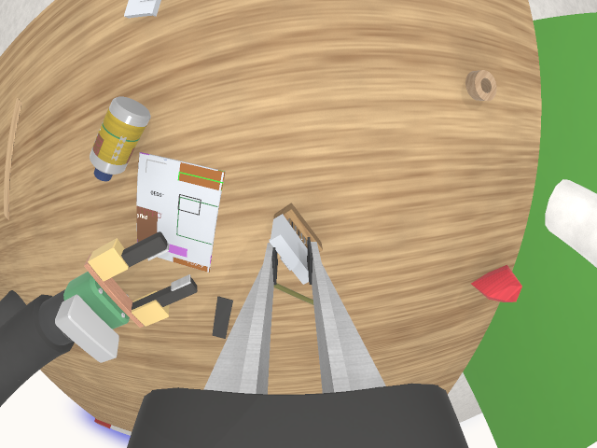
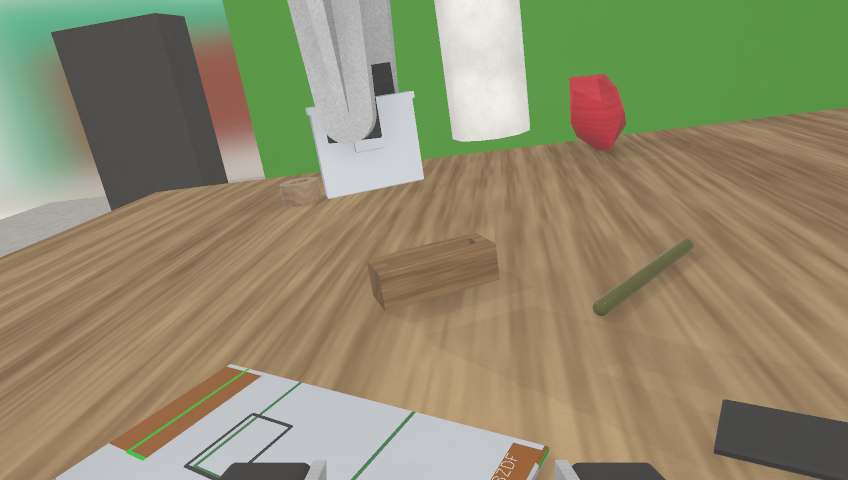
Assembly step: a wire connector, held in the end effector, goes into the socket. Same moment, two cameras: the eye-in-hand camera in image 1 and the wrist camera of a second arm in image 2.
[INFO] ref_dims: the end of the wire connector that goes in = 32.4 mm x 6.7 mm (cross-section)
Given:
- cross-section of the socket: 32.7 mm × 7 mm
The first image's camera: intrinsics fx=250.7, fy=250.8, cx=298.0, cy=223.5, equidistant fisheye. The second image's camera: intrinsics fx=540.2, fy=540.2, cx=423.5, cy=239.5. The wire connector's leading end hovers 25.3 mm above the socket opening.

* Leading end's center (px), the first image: [292, 236]
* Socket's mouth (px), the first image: [298, 236]
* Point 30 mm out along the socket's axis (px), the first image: [300, 258]
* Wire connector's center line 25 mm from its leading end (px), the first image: [292, 257]
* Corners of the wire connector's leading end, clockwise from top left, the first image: [273, 219], [282, 213], [309, 251], [300, 256]
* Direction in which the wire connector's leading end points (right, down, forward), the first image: [-0.03, -0.43, 0.90]
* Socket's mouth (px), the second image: [430, 251]
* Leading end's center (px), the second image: [375, 187]
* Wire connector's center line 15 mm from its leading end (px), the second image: [367, 142]
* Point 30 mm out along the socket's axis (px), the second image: [417, 166]
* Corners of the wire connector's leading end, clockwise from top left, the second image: [325, 195], [418, 176], [424, 179], [328, 199]
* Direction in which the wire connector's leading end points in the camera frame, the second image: [0.14, 0.94, 0.31]
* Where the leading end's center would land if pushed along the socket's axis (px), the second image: [387, 258]
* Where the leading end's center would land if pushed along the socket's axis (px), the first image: [291, 219]
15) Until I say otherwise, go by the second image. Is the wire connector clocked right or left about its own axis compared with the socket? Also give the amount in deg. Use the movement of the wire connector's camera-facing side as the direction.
Left, 3 degrees
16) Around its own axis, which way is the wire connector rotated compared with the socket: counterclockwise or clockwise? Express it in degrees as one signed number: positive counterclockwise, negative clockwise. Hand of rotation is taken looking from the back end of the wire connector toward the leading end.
-3
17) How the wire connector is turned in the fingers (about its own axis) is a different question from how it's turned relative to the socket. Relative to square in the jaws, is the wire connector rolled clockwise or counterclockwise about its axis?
Counterclockwise
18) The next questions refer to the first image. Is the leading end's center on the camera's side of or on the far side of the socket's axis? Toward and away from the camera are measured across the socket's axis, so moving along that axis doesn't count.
Camera's side
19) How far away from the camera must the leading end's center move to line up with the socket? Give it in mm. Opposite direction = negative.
14.3
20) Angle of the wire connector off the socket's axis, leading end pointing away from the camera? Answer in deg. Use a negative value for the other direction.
0
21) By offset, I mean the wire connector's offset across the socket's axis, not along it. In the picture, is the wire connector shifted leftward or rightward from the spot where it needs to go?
It's shifted leftward.
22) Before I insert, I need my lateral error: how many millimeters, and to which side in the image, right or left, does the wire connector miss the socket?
4.6 mm, left
